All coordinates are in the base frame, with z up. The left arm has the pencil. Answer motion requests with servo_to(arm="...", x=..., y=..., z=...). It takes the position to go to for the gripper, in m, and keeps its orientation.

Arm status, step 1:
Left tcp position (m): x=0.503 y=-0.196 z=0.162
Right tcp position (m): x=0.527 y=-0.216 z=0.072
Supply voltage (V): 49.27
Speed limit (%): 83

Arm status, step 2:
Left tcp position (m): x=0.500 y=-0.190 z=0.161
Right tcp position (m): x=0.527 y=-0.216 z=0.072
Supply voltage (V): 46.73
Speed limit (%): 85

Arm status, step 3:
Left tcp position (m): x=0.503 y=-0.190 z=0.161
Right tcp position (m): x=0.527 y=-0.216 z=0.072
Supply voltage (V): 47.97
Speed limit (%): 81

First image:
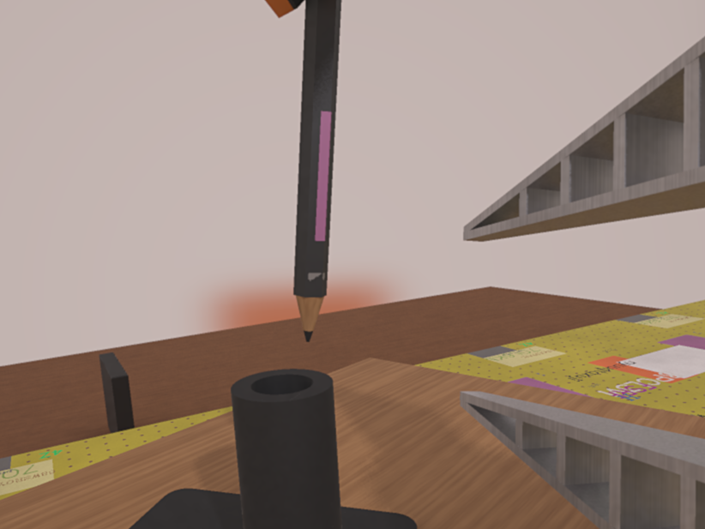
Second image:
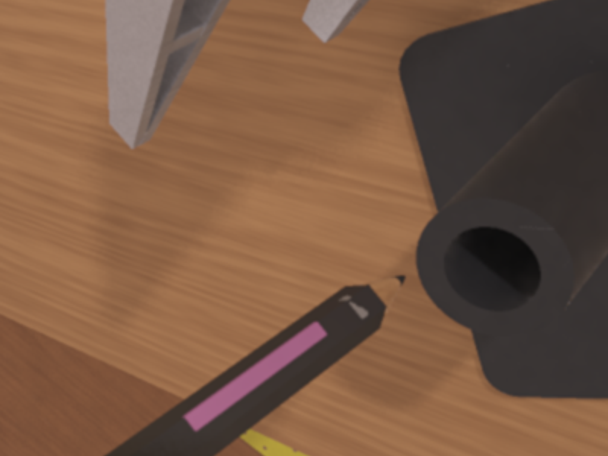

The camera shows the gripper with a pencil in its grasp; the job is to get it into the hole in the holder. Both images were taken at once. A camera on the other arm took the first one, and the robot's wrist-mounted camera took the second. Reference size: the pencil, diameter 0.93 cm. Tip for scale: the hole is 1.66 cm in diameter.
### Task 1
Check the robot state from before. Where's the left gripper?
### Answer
x=0.503 y=-0.190 z=0.161
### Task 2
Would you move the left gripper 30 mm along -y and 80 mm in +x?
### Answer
servo_to(arm="left", x=0.583, y=-0.220, z=0.161)
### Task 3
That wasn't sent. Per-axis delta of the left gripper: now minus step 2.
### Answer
x=0.003 y=0.000 z=0.000
